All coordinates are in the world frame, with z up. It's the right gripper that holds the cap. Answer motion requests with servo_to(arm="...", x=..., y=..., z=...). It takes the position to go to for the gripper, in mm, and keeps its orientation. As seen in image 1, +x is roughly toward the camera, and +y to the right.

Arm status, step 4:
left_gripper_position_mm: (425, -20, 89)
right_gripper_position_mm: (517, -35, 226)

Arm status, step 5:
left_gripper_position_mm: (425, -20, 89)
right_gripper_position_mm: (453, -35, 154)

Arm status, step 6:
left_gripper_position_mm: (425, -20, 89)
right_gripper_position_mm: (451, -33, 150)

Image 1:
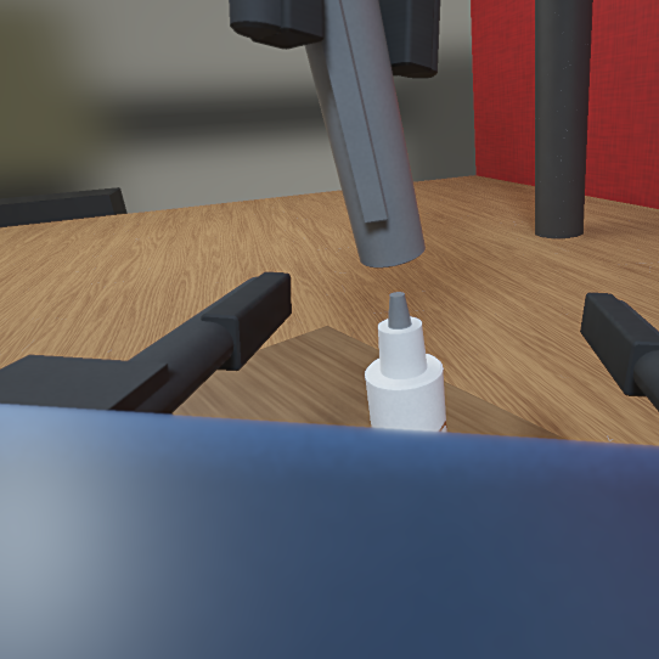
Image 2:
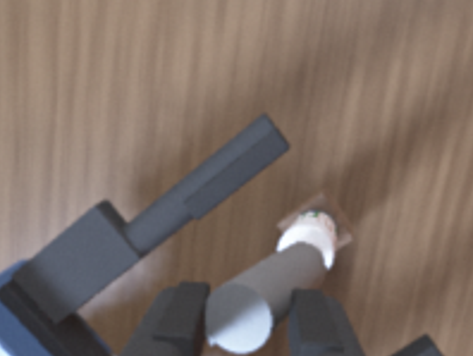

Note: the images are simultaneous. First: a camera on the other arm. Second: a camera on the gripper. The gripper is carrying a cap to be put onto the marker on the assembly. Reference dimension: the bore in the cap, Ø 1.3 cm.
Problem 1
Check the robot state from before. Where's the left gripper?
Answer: (425, -20, 89)
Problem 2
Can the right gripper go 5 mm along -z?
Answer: servo_to(arm="right", x=451, y=-33, z=145)
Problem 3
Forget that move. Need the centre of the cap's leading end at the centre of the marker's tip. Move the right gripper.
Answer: servo_to(arm="right", x=453, y=-33, z=141)
